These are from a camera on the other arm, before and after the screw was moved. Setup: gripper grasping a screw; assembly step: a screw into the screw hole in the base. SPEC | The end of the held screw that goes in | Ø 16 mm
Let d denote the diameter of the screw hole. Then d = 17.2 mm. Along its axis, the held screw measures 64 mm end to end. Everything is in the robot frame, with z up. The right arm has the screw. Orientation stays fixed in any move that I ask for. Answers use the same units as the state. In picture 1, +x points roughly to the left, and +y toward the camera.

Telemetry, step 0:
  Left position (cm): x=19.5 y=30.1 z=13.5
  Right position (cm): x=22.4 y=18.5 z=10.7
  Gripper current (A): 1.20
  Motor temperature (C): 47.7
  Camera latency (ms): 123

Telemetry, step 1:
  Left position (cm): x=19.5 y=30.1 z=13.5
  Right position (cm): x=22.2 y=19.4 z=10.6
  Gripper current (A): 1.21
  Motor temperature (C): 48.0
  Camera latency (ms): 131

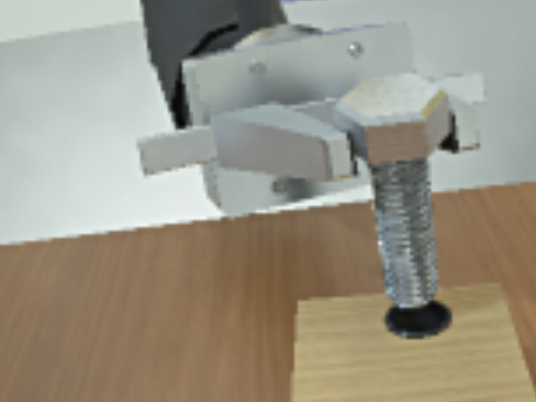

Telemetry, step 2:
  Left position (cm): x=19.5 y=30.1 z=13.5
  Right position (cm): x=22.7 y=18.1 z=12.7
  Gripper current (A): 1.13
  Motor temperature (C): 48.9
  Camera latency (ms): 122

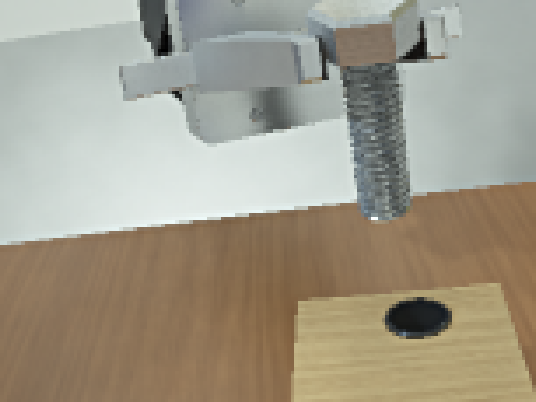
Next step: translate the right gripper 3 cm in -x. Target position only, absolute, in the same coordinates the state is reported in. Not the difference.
x=19.7 y=18.1 z=12.7
